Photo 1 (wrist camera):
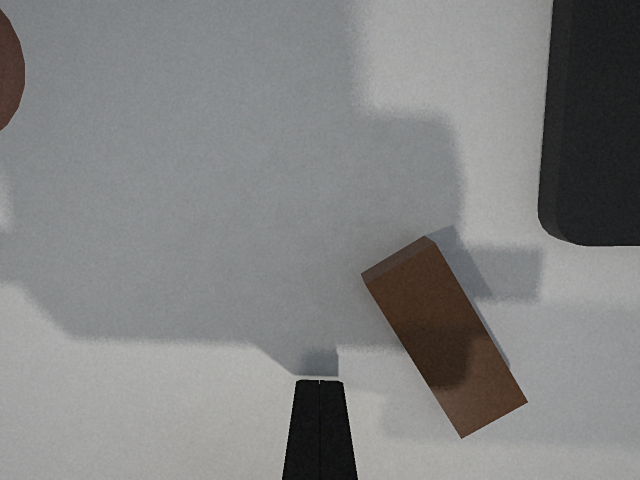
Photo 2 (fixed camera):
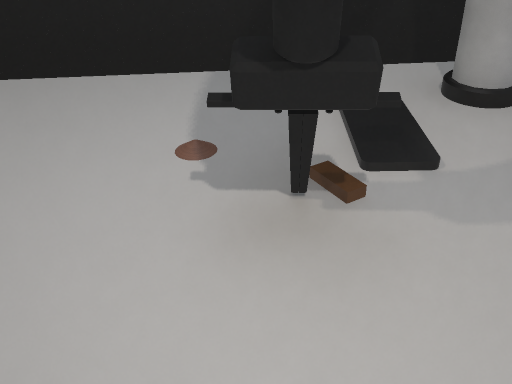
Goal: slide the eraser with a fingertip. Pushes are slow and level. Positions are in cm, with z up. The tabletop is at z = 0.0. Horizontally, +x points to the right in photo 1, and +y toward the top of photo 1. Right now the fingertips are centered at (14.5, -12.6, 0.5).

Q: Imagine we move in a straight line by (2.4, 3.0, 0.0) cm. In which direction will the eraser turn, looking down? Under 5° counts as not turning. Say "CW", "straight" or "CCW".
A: CW

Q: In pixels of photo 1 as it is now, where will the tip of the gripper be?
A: (409, 282)

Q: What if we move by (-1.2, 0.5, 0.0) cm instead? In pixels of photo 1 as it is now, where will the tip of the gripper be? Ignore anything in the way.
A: (275, 370)

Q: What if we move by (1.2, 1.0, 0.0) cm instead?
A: (361, 352)

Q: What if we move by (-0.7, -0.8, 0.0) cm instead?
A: (295, 411)

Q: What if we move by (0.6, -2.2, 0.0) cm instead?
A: (338, 458)

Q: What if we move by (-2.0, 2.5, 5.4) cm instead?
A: (184, 415)

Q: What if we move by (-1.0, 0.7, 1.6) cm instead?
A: (278, 395)
